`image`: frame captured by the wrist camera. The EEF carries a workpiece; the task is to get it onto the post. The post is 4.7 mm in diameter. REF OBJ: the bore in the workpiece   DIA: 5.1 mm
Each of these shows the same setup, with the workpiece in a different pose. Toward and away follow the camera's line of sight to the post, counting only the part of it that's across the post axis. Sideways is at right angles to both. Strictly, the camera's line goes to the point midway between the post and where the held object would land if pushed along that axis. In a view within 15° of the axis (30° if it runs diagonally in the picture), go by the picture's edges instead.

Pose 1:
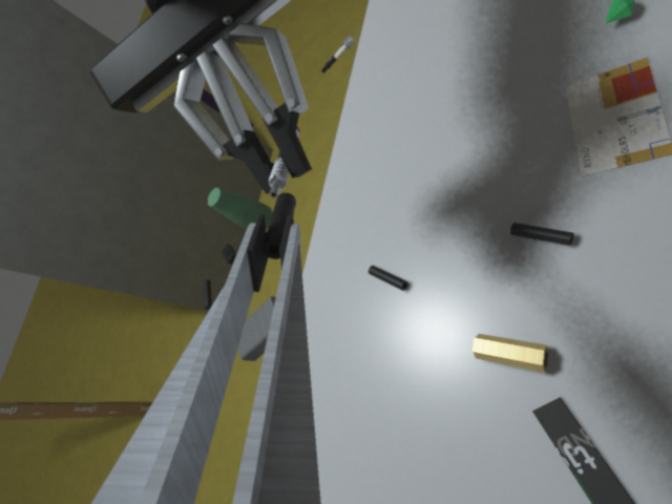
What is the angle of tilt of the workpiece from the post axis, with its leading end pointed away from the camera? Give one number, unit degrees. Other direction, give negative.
-2
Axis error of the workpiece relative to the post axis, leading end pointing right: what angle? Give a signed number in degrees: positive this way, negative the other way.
0
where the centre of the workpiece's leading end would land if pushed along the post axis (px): [287, 198]

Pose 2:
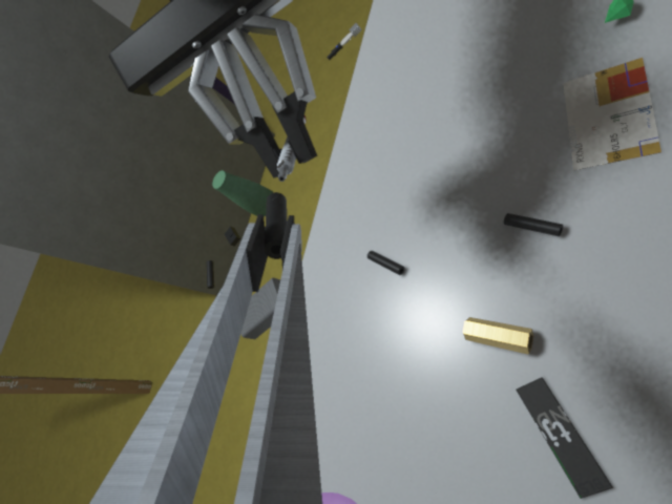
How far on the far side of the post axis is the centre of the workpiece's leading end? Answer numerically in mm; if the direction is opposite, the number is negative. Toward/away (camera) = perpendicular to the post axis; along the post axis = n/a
2.0
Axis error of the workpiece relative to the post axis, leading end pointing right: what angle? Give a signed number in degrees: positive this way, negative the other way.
-8
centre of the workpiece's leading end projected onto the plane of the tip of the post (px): [282, 182]

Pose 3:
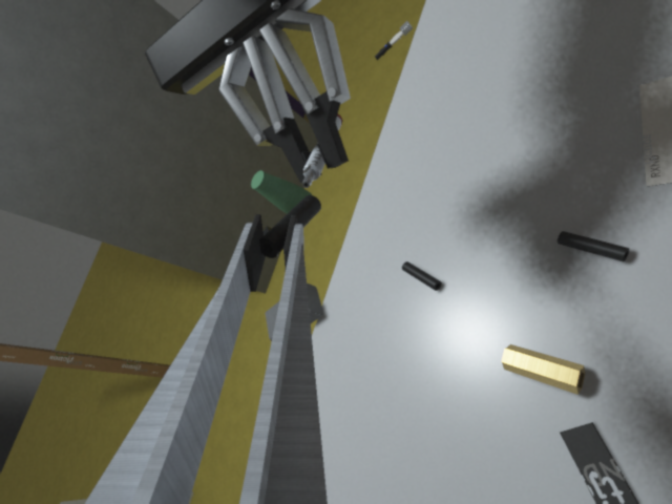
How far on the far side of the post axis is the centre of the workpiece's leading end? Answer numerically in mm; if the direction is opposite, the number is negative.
4.1
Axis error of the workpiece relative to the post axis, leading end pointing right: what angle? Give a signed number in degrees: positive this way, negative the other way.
15
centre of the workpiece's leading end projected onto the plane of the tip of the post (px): [315, 196]

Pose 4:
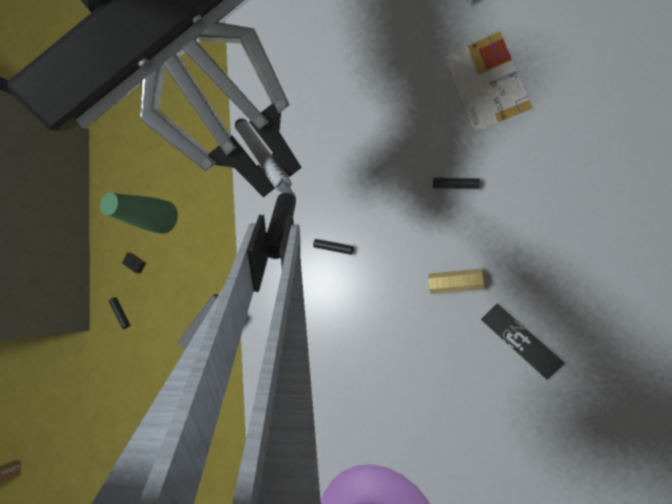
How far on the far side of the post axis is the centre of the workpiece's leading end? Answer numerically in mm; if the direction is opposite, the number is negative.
-5.0
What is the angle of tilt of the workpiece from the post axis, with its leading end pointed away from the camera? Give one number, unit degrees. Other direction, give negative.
16
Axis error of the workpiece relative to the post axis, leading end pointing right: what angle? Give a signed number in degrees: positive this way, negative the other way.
22
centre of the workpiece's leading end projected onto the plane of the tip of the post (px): [283, 196]

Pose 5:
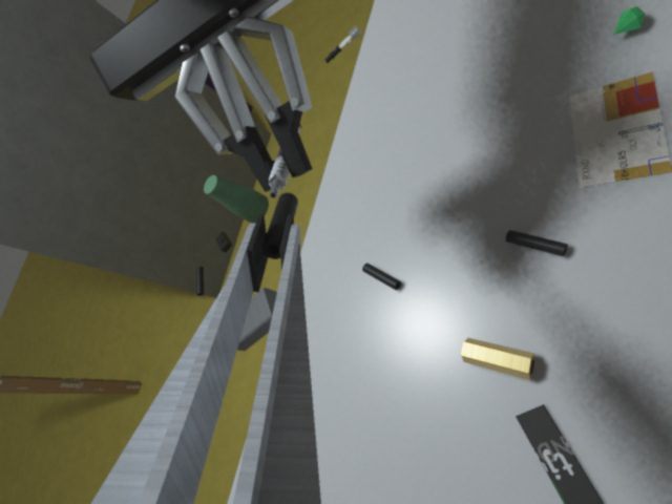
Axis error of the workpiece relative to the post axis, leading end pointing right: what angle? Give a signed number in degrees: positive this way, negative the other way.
2
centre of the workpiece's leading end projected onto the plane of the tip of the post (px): [288, 199]

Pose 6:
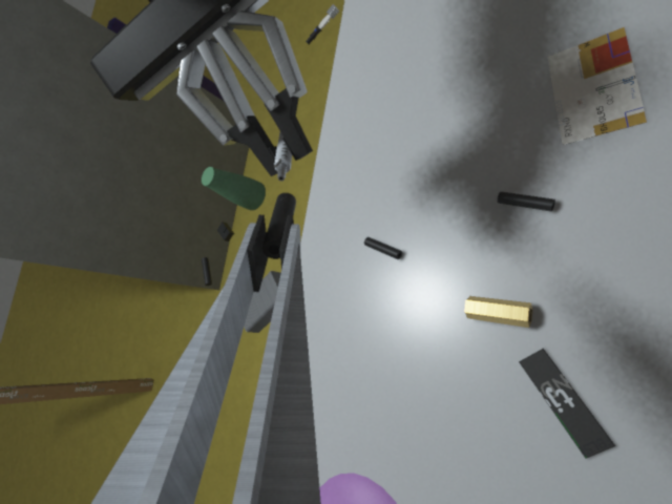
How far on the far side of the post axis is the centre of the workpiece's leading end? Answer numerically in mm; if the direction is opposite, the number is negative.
0.7
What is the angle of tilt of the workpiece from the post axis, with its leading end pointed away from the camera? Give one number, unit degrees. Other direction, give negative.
2
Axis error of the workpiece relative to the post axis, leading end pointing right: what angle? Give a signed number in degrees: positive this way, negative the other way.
5
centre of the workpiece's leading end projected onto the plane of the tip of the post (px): [288, 180]

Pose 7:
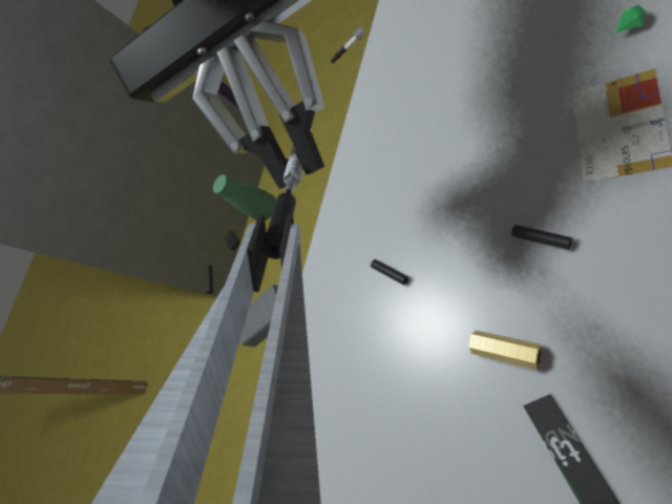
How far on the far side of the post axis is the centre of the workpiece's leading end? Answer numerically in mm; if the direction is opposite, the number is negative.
0.0
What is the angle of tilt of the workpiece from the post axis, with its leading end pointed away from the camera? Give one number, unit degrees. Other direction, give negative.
0
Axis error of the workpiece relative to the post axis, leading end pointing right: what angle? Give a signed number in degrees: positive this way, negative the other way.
0
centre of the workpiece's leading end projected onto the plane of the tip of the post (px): [288, 191]
